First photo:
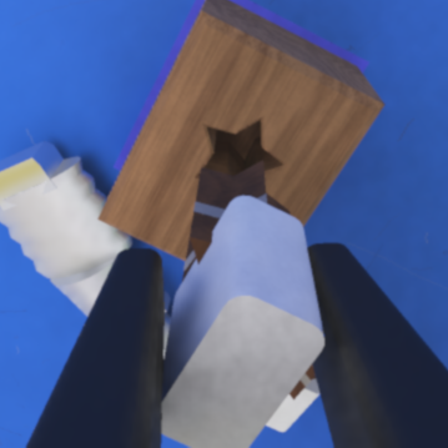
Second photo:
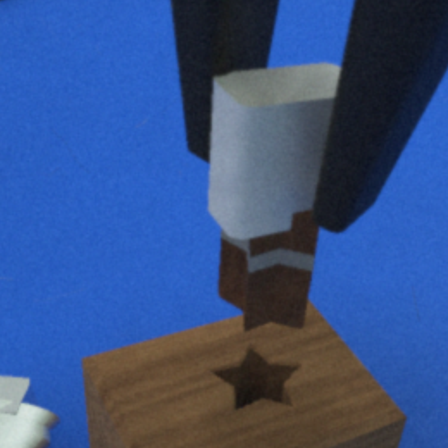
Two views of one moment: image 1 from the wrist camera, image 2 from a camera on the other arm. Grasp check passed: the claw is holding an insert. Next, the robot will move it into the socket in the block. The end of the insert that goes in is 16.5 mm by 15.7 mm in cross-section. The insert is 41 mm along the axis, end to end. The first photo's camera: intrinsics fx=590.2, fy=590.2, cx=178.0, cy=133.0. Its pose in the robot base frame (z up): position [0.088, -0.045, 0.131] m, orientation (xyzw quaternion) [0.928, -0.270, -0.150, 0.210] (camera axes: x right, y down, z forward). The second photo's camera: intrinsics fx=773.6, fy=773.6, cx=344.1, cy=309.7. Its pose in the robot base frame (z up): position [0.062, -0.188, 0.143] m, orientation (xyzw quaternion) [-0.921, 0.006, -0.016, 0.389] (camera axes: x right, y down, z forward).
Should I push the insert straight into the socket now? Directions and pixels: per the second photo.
Yes. It's lined up and straight, so push it straight in.
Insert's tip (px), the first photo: (238, 200)
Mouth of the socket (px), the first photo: (238, 158)
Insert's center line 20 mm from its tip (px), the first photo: (236, 267)
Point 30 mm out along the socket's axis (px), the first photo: (237, 237)
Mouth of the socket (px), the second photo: (258, 377)
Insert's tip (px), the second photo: (266, 305)
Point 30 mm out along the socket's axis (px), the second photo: (272, 249)
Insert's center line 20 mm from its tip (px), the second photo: (277, 208)
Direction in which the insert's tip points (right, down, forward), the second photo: [-0.15, 0.76, 0.63]
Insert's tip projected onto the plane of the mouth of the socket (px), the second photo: (258, 377)
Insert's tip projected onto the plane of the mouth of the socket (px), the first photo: (238, 158)
